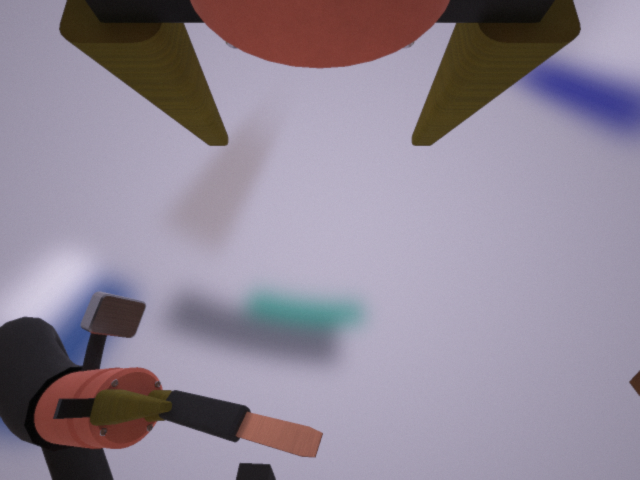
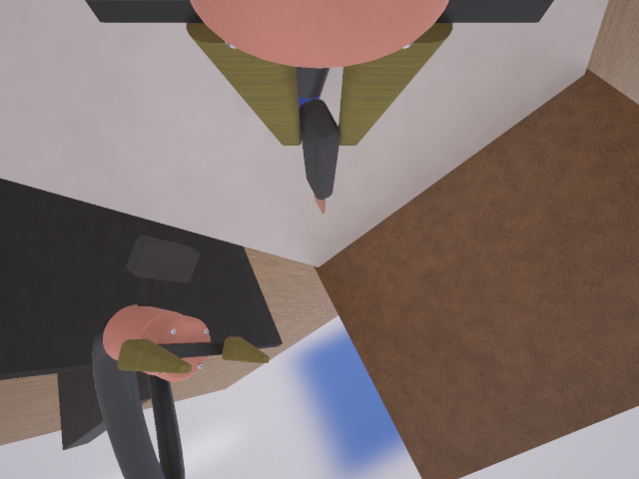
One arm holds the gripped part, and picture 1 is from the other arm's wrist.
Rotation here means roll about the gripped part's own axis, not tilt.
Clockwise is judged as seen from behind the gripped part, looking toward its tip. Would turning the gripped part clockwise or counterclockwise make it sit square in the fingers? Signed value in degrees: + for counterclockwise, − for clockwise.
-27
